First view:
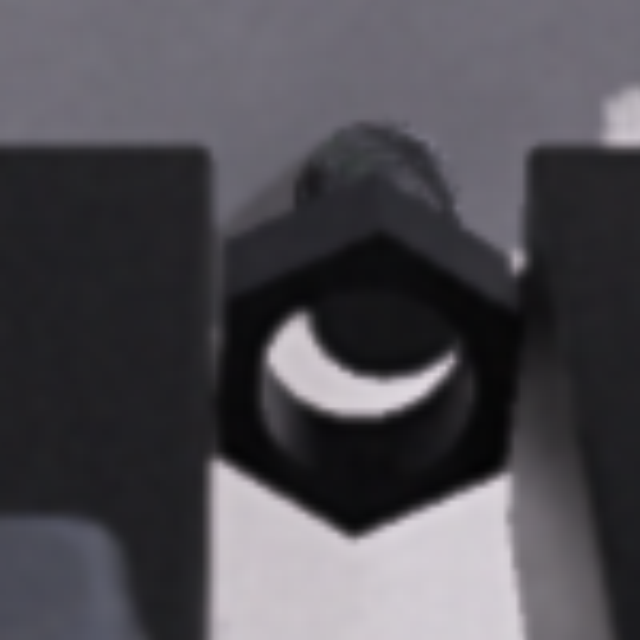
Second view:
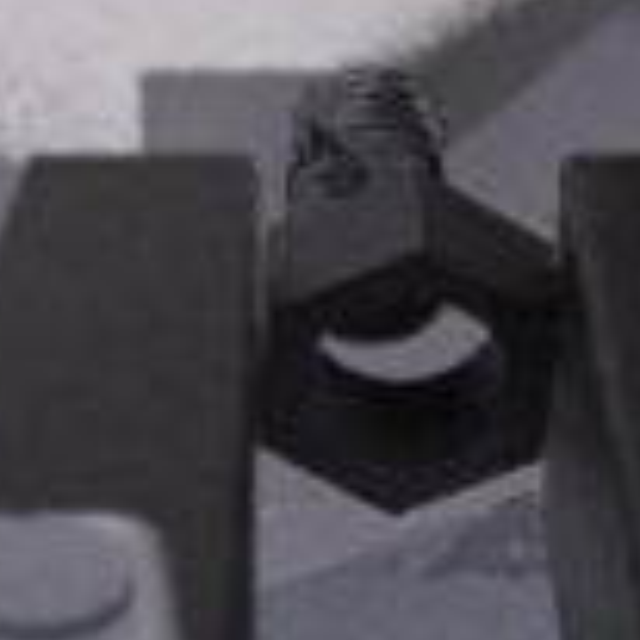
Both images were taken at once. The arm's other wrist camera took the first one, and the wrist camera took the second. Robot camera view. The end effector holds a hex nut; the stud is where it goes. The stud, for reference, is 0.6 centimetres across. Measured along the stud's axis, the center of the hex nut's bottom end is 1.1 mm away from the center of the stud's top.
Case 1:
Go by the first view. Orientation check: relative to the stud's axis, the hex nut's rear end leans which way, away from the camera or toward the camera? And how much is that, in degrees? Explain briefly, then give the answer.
Leading end at (361, 322)
10 mm back along its center line: (374, 458)
If it were straight, that would be at (374, 458)
The difference has a component of 0.0 px toward the camera
At about 29.23 px/mm, that's 0.0 / 29.23 = 0.0 mm
Its rear end leans asin(0.0 / 10) = 0° that way
So: 0 degrees
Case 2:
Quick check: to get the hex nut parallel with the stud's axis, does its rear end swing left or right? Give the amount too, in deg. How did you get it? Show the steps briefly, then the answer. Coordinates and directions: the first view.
Leading end at (361, 322)
10 mm back along its center line: (374, 458)
If it were straight, that would be at (374, 458)
The difference has a component of 0.0 px right
At about 32.83 px/mm, that's 0.0 / 32.83 = 0.0 mm
Its rear end leans asin(0.0 / 10) = 0° that way
So: 0 degrees
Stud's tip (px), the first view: (389, 307)
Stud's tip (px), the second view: (372, 281)
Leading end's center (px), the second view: (401, 298)
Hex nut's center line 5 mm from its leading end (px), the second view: (407, 385)
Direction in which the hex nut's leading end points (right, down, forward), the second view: [-0.01, -0.60, 0.80]
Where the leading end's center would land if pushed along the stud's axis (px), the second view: (400, 280)
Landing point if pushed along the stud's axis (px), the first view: (359, 309)
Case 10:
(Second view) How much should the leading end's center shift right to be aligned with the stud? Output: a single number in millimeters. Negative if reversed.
-1.0
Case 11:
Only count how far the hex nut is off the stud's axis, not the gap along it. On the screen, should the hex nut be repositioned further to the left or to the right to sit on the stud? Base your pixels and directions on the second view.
It should be repositioned further to the left.
